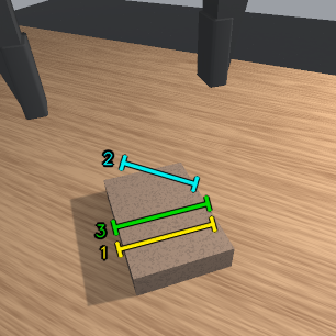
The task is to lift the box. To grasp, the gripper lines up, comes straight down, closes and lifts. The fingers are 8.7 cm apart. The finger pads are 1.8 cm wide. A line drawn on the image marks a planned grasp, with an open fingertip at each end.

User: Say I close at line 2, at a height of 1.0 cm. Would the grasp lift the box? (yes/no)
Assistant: no
